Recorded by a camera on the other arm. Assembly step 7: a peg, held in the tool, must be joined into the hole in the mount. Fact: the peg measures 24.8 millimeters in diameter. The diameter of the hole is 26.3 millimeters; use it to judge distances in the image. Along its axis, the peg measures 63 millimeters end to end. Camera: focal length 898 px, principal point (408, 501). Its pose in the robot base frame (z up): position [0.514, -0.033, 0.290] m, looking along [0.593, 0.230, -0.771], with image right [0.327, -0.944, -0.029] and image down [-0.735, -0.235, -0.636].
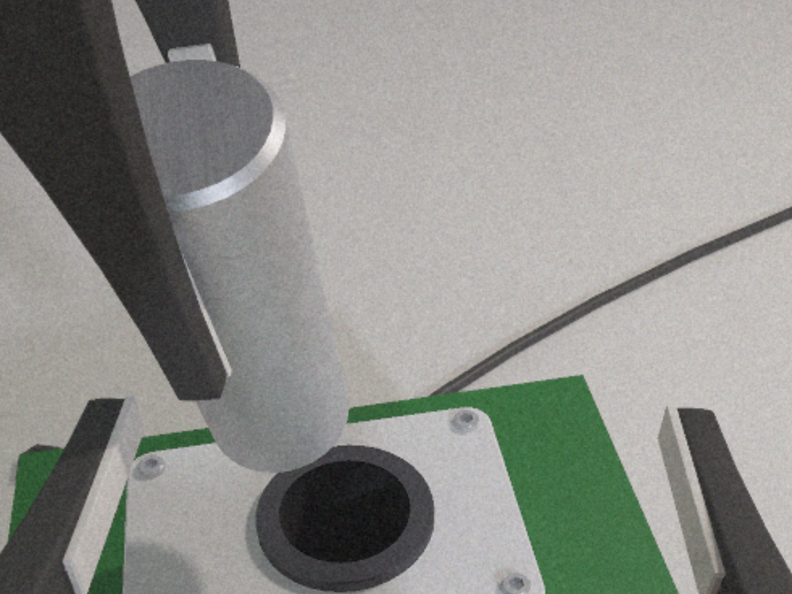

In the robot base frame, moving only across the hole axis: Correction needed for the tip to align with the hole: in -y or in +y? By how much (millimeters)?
-y, 9 mm
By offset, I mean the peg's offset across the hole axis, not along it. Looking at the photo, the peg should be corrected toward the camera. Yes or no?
Yes
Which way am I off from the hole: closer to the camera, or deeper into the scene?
Deeper into the scene.
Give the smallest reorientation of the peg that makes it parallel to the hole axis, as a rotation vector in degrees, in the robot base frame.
[-2, 13, 0]
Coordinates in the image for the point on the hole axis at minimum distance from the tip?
(332, 418)
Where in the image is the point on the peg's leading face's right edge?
(342, 402)
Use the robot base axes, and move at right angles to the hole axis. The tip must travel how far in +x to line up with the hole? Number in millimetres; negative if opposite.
2
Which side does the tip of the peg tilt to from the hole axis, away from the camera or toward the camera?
Away
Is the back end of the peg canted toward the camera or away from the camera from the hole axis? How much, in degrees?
Toward, 12°
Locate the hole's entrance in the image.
(344, 509)
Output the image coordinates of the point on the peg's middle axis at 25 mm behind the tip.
(249, 327)
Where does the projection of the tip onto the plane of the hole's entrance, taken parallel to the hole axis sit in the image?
(298, 506)
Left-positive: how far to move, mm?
-9 mm
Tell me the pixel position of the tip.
(280, 414)
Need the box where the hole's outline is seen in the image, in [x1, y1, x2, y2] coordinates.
[279, 460, 410, 562]
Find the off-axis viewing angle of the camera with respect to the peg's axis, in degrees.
34°
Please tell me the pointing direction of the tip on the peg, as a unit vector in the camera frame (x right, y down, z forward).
[0.06, 0.45, 0.89]
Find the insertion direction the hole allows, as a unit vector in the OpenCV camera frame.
[0.03, 0.64, 0.77]
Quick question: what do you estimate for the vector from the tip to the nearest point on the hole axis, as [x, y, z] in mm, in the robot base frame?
[2.1, -9.2, 0.0]
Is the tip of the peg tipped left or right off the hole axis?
Right
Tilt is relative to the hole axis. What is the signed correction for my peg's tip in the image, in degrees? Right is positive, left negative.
-4°
